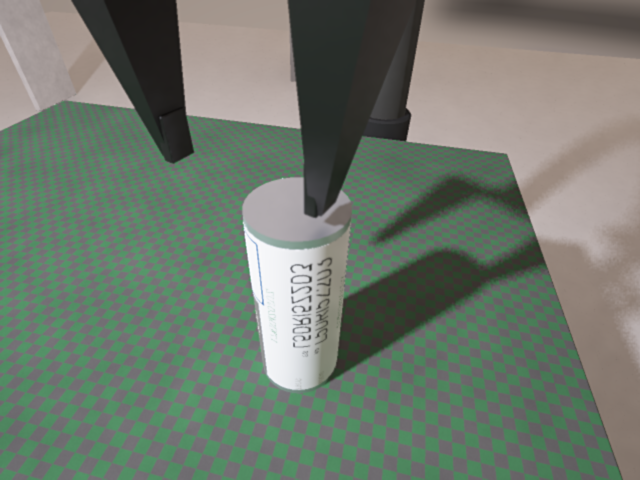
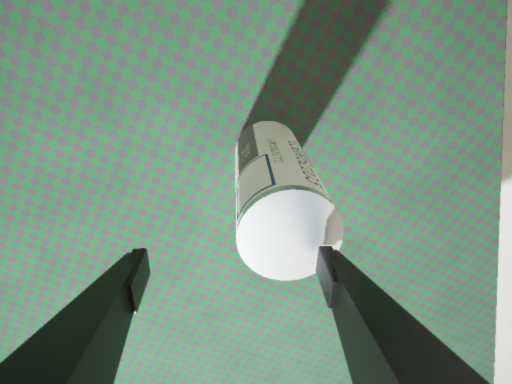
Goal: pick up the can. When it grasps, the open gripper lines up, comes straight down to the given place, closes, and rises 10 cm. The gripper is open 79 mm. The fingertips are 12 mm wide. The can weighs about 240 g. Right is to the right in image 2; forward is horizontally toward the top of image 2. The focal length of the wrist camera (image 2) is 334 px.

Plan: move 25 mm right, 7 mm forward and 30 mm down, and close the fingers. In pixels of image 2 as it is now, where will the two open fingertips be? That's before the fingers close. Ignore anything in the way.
(206, 215) and (350, 214)

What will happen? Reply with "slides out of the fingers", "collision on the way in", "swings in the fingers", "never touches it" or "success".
success
